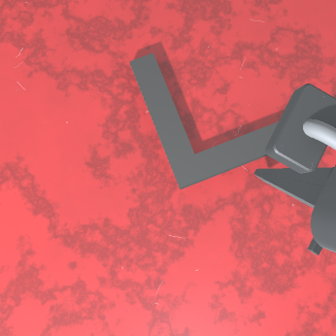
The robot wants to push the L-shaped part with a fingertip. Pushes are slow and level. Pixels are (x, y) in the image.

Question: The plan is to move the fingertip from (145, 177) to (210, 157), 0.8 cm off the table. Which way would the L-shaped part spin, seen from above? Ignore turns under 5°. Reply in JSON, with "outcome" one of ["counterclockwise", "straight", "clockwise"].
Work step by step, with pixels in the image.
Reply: In the image, it goes mostly right.
The center of mass is at (201, 132).
The push's line passes below the center of mass.
Pushing right, below the center of mass, turns it counterclockwise.
Answer: {"outcome": "counterclockwise"}
